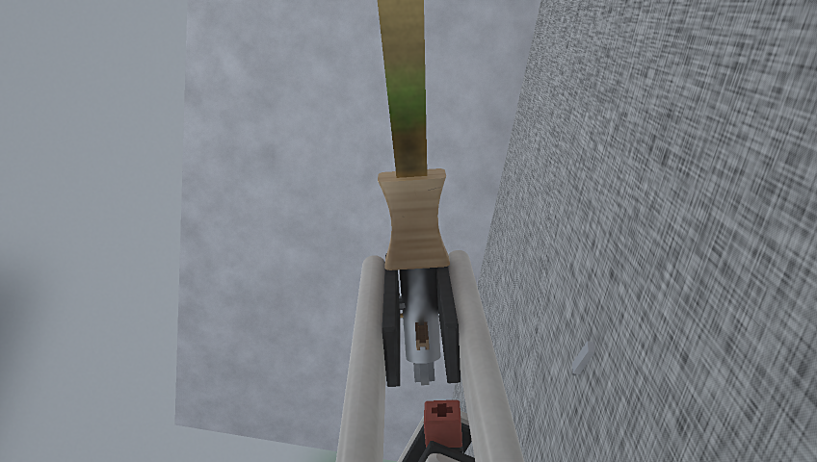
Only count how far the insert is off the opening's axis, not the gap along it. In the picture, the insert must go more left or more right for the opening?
More right
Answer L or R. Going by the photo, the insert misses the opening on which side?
L
